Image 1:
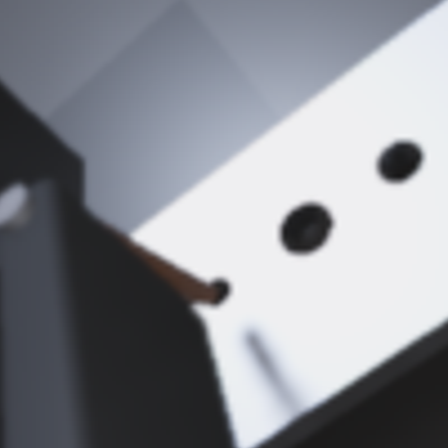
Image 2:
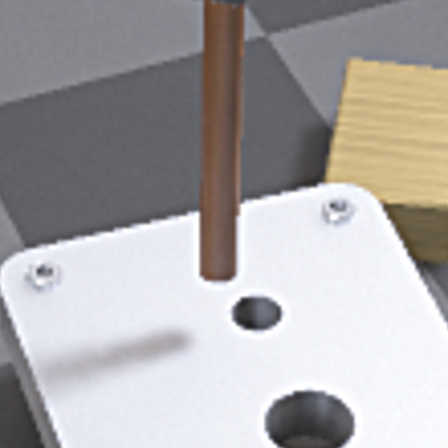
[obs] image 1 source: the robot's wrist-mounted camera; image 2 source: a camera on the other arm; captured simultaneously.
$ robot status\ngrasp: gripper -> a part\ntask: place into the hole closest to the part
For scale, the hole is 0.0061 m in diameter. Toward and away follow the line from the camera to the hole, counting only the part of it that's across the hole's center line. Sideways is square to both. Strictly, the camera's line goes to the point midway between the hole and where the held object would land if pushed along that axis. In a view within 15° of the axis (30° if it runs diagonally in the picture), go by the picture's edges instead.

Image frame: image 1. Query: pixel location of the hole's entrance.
(216, 292)
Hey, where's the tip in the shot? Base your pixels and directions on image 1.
(205, 295)
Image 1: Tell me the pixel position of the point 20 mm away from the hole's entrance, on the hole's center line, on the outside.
(158, 247)
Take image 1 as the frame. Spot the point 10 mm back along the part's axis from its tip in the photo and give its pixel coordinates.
(169, 274)
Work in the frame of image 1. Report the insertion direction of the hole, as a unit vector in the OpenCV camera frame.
[0.56, 0.37, 0.74]
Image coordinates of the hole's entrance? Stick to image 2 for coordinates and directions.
(256, 313)
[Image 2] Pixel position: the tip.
(218, 271)
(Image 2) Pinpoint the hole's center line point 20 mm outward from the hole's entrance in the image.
(260, 188)
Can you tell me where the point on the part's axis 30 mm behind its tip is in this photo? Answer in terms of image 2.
(222, 55)
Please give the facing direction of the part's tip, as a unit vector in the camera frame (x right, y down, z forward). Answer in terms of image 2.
[-0.04, 0.82, 0.57]
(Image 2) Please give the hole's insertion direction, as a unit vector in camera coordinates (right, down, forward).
[-0.04, 0.75, 0.66]
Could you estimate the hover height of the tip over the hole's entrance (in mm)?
9 mm
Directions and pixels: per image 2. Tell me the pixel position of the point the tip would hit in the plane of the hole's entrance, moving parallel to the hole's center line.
(217, 323)
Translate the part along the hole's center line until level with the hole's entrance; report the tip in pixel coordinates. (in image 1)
(229, 313)
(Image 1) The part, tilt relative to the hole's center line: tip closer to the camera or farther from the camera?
closer
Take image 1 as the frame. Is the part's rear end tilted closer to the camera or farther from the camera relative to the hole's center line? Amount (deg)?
farther, 4°
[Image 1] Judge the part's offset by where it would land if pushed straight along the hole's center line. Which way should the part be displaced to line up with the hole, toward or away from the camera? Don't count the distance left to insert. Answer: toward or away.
away
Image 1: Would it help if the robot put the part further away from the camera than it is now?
Yes
